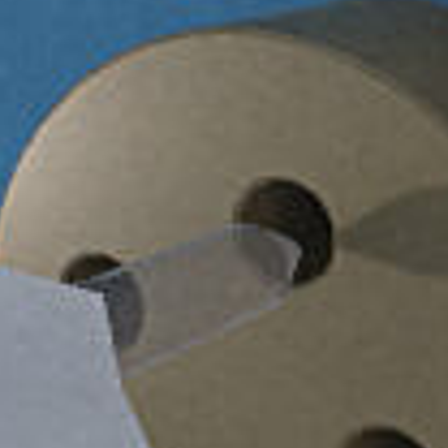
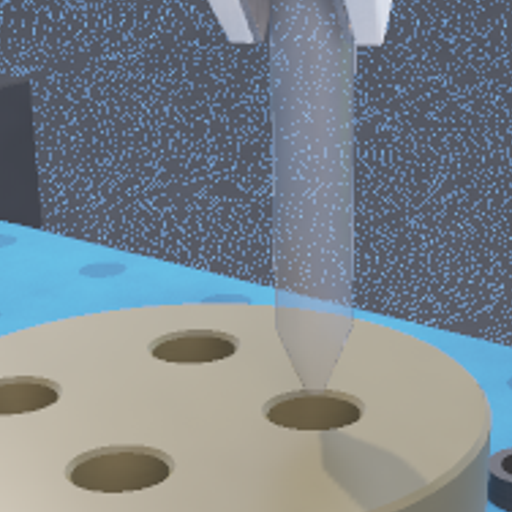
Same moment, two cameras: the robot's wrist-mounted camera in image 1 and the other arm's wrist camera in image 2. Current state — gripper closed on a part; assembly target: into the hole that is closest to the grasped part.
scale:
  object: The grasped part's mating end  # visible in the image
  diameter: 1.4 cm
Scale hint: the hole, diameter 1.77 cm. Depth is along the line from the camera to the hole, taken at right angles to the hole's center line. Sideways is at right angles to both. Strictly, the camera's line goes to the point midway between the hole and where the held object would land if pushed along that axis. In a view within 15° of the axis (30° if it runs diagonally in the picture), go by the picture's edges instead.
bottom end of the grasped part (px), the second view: x=314, y=390
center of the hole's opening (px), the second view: x=314, y=409
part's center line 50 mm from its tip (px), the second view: x=312, y=117
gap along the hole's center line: 5.7 mm

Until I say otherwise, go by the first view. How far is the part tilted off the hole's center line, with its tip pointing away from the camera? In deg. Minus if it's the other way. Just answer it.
-0.3
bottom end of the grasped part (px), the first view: x=291, y=250
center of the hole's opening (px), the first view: x=283, y=234

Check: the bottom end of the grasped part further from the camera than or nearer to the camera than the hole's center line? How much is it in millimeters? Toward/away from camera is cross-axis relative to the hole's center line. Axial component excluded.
nearer, 3.8 mm

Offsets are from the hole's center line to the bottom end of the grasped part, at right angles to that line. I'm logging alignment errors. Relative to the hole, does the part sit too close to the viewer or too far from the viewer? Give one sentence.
It sits too close to the viewer.
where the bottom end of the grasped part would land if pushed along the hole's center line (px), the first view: x=308, y=243
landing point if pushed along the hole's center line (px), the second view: x=314, y=419
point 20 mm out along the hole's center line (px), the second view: x=313, y=308

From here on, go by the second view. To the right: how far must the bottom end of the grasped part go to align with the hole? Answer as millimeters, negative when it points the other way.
-0.1

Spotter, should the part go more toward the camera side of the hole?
No

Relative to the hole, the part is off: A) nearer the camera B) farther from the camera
A
